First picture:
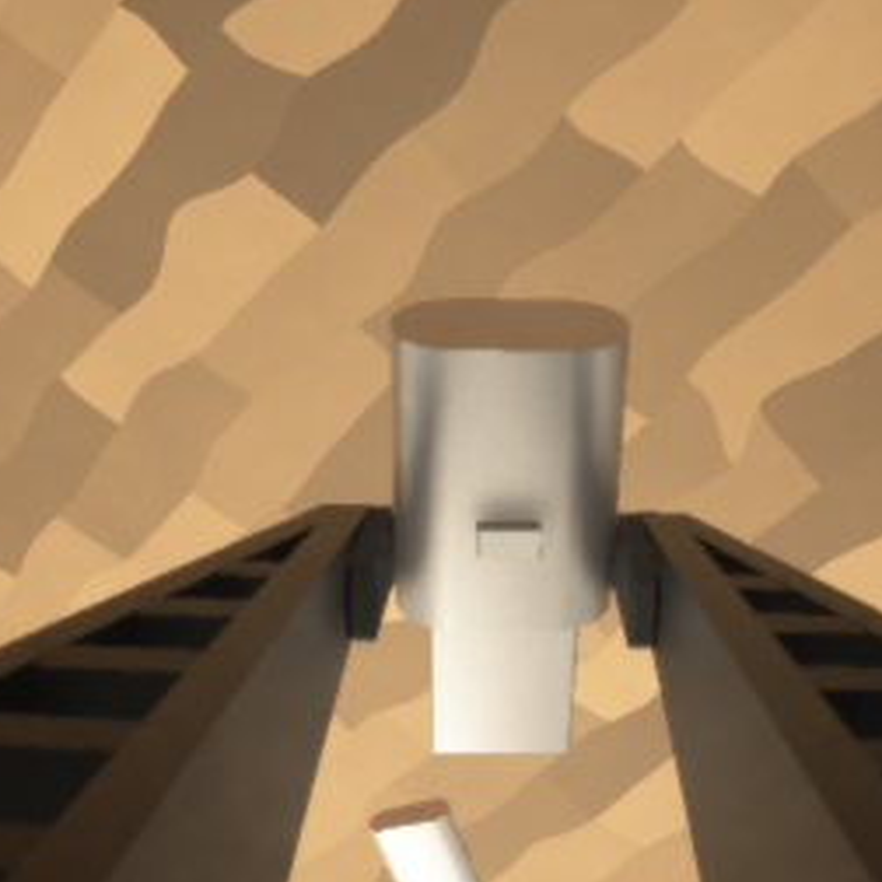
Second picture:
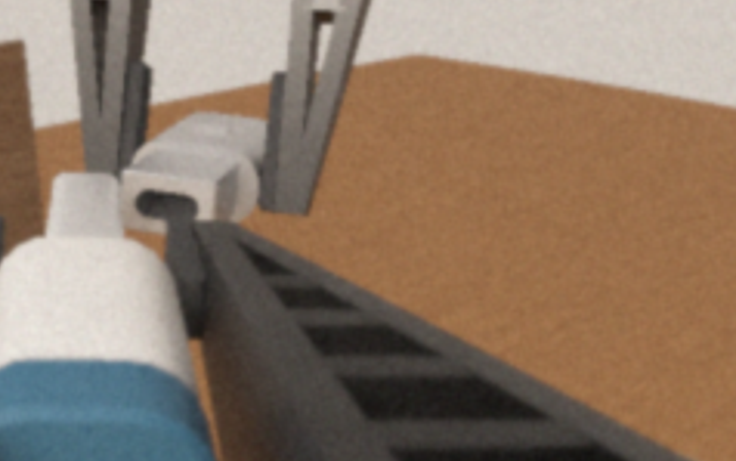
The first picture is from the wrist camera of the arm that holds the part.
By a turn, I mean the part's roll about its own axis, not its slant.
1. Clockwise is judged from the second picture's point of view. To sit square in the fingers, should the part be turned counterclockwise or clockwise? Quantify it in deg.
3 deg counterclockwise
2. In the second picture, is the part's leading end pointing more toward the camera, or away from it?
Toward
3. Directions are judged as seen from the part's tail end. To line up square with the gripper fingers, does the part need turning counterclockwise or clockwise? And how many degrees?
3 deg clockwise
